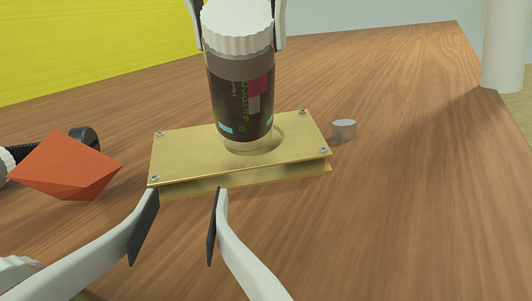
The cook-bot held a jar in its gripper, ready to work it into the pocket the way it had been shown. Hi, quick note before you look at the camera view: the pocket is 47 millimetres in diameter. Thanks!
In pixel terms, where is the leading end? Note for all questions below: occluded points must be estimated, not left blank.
[244, 130]

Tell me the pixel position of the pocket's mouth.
[252, 138]

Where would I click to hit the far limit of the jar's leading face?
[243, 111]

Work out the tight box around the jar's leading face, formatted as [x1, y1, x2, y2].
[219, 111, 270, 151]

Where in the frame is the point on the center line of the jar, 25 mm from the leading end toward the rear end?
[243, 108]

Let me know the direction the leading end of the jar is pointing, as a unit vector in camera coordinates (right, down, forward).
[0.00, 0.59, 0.81]

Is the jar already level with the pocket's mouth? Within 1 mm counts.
no

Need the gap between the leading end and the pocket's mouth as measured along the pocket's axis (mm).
14.9

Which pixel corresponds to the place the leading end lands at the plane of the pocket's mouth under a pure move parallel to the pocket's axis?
[246, 146]

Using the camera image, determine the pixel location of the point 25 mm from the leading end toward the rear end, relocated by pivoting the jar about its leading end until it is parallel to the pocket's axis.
[241, 100]

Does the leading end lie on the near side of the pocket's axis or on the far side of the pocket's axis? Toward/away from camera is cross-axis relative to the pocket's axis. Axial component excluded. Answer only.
near side

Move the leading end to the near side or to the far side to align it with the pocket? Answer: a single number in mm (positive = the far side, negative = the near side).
11.1

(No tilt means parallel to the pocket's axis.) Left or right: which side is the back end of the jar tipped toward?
Right

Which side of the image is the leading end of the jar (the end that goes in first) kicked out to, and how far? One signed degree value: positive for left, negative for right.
2.7°

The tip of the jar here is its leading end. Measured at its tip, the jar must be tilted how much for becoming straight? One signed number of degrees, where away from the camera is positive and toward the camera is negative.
-20.0°

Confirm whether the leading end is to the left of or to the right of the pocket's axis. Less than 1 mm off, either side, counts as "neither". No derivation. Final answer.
left

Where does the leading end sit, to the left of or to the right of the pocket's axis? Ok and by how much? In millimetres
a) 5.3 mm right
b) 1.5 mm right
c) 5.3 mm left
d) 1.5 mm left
c
